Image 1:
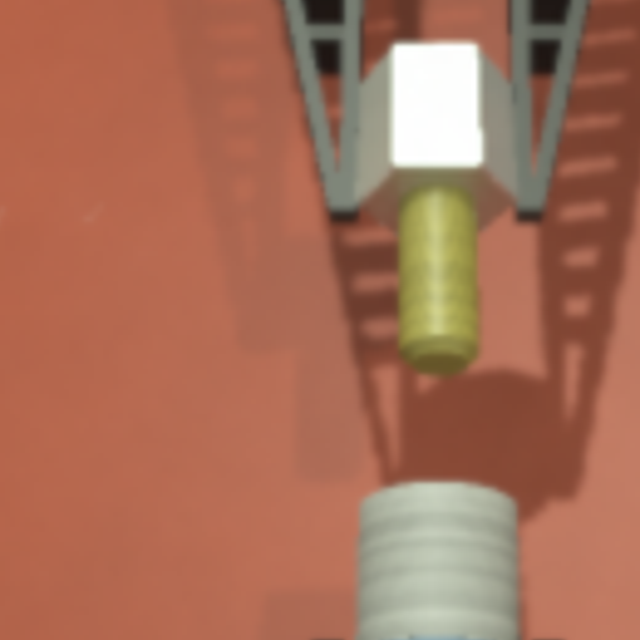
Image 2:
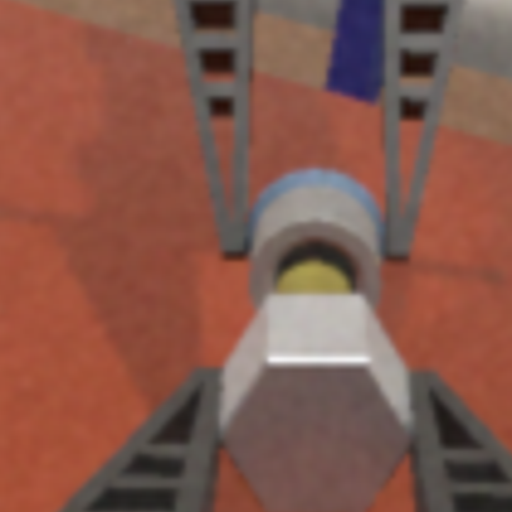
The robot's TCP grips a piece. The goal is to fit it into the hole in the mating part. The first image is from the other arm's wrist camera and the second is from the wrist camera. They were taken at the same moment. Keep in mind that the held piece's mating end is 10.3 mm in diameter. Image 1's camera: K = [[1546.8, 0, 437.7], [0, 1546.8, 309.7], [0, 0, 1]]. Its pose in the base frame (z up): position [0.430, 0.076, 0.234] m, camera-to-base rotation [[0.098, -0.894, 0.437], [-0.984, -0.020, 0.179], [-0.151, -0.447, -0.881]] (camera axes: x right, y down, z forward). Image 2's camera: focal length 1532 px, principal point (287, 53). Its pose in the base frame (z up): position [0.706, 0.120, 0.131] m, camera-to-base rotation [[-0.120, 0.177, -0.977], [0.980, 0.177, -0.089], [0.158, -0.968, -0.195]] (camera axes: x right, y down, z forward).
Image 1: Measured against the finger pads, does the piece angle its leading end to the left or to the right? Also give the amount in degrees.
right, 1°
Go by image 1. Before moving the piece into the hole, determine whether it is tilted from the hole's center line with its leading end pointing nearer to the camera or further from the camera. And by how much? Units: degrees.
nearer, 1°
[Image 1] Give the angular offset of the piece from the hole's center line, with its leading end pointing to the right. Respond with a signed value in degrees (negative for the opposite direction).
1
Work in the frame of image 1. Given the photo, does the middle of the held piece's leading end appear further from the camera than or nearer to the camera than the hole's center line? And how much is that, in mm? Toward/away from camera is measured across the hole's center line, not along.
nearer, 5 mm
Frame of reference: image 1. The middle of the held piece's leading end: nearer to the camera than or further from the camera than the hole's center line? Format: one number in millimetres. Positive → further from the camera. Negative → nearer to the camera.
-5
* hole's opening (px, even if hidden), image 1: (438, 510)
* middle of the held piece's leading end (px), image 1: (440, 364)
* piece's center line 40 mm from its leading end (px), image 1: (435, 103)
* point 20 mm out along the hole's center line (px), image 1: (438, 363)
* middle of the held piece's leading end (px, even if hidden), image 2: (312, 295)
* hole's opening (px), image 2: (315, 283)
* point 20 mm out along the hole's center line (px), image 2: (314, 334)
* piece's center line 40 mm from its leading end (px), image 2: (316, 426)
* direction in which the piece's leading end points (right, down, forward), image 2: [0.01, -0.21, 0.98]
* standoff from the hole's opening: 18 mm
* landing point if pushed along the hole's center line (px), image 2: (313, 253)
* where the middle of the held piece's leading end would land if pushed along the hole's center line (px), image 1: (440, 496)
